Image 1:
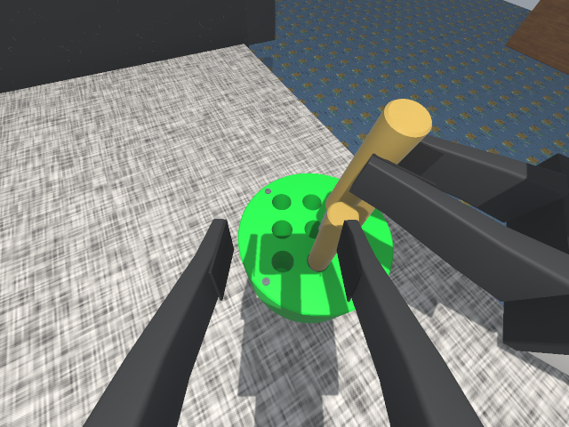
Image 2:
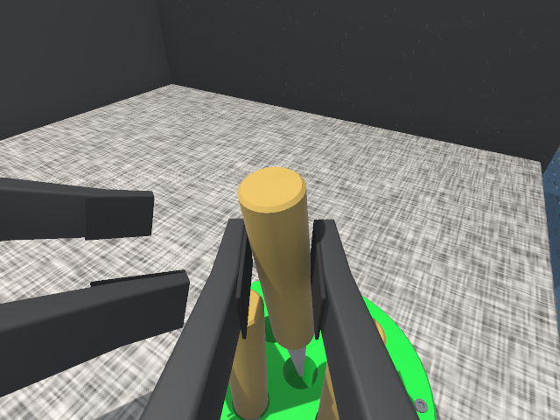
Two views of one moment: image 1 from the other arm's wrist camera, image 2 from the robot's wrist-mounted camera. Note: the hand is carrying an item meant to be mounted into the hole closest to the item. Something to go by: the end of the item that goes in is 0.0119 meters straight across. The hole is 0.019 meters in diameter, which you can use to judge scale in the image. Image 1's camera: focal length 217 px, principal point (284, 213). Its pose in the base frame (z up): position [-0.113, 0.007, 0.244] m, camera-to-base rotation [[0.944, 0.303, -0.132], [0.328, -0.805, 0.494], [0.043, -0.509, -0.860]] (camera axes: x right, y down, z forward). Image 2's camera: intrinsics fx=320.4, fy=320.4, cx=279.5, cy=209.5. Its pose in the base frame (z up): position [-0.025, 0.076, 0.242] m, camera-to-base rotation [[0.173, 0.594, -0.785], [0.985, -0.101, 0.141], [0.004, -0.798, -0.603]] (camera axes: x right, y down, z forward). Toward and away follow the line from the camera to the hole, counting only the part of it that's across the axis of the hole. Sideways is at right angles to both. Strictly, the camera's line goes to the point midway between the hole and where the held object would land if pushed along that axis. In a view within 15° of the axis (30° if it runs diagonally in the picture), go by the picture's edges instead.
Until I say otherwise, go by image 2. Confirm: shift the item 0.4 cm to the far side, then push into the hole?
Not yet. Swing the item's rear end 5 degrees right and 8 degrees to the far side, pivoting on its tip. Then make that move, and push it straight in.
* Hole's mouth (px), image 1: (314, 229)
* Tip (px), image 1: (319, 229)
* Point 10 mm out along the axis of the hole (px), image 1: (316, 224)
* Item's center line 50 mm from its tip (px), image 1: (337, 206)
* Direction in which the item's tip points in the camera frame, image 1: [-0.09, 0.37, 0.92]
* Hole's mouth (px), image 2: (300, 370)
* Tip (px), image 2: (300, 374)
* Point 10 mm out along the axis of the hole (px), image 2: (301, 361)
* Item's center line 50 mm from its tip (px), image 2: (294, 330)
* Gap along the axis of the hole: 0.4 cm
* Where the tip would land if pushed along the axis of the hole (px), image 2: (300, 378)
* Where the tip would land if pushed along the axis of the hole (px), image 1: (318, 231)
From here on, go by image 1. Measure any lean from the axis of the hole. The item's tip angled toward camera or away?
away
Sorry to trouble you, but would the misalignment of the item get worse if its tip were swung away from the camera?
Yes
